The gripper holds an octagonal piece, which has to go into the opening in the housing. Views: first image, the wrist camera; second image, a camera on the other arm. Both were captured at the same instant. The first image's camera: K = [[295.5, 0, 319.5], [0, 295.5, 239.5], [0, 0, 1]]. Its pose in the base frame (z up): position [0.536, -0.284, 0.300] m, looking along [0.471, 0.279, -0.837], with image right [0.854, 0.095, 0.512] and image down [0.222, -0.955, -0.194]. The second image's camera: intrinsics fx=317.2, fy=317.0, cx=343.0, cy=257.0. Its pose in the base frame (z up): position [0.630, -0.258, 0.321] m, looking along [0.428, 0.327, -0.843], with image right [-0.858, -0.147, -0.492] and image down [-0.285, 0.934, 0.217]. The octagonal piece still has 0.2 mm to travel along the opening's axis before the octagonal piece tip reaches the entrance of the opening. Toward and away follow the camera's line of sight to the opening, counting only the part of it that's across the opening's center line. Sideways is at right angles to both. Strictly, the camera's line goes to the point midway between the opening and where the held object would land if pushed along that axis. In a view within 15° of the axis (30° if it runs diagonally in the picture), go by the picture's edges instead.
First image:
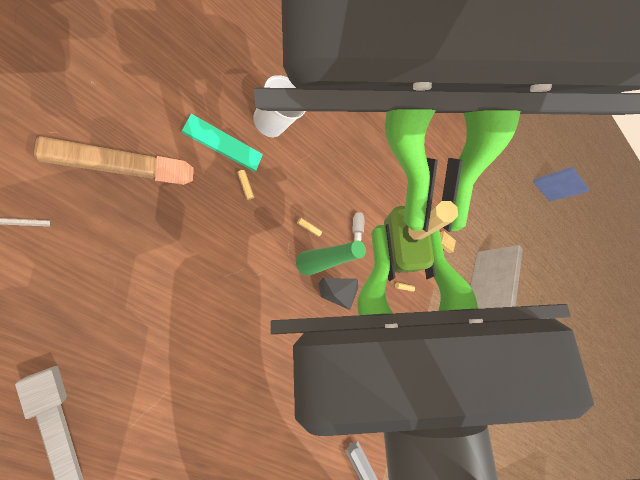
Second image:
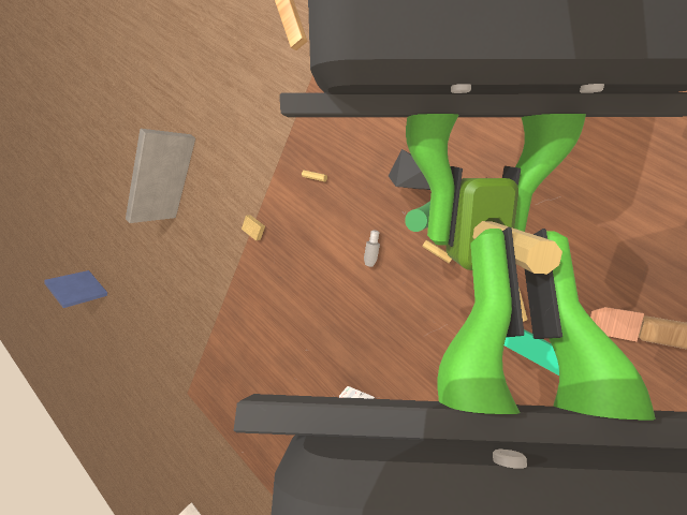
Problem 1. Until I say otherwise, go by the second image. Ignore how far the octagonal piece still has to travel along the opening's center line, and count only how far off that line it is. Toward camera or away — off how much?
2 mm toward the camera.
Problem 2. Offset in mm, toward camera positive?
2 mm
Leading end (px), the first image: (416, 231)
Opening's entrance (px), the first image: (411, 233)
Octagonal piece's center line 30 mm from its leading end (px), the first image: (445, 212)
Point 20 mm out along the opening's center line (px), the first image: (428, 221)
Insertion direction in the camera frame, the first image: [-0.02, 0.20, 0.98]
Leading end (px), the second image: (485, 233)
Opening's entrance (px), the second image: (493, 231)
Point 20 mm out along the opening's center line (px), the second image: (527, 244)
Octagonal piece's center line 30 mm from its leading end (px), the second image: (541, 256)
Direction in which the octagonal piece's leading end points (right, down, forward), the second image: [0.00, -0.25, 0.97]
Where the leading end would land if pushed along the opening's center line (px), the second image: (485, 233)
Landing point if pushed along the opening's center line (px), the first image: (416, 231)
